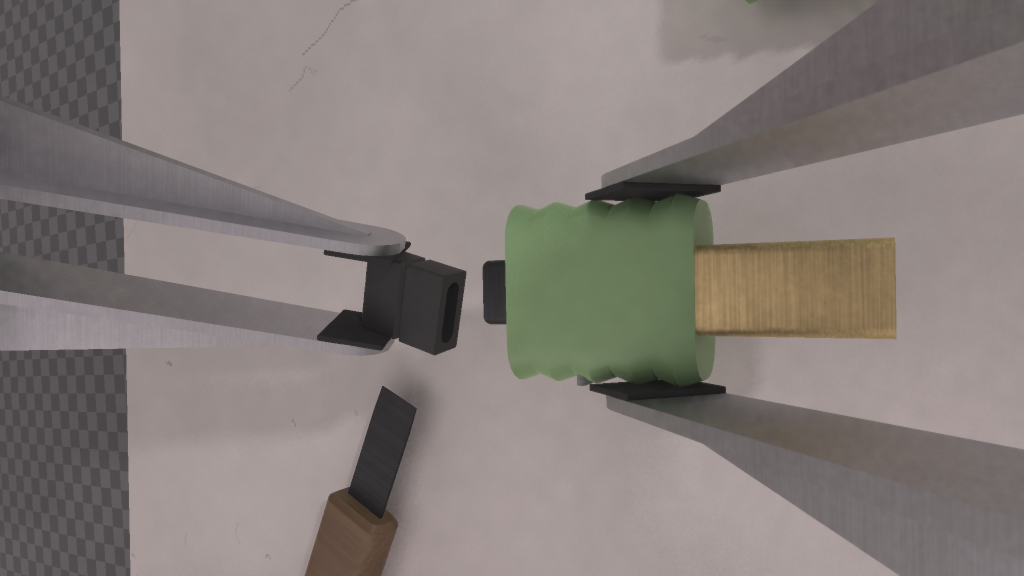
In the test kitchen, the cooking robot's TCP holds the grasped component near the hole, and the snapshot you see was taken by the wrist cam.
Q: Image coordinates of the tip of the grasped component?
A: x=486, y=292
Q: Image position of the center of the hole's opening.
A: x=450, y=313
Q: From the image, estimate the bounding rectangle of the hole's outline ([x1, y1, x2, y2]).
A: [441, 282, 458, 343]
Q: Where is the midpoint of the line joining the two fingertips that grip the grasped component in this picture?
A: x=633, y=291
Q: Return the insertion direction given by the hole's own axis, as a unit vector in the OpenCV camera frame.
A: [-0.84, -0.27, 0.48]
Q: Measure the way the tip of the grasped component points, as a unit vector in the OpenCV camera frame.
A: [-0.89, 0.01, 0.46]
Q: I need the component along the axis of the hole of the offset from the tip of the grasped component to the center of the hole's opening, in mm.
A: 10.9
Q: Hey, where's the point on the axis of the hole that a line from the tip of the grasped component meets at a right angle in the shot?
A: x=489, y=326
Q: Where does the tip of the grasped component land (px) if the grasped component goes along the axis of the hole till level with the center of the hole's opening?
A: x=446, y=279
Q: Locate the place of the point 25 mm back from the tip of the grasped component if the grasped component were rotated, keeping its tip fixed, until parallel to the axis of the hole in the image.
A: x=589, y=326
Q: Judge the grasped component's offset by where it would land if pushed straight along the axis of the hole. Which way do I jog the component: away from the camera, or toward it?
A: away
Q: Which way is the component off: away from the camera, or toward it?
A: toward
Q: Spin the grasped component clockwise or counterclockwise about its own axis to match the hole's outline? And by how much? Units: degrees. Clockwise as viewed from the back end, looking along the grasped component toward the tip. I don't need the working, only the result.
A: 9° counterclockwise
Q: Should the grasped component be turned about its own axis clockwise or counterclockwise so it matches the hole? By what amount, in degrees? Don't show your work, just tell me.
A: 9° counterclockwise
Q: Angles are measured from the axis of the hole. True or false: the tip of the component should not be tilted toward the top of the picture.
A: False
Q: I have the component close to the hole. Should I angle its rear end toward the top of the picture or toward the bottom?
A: Bottom
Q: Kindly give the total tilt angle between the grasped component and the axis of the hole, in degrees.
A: 16
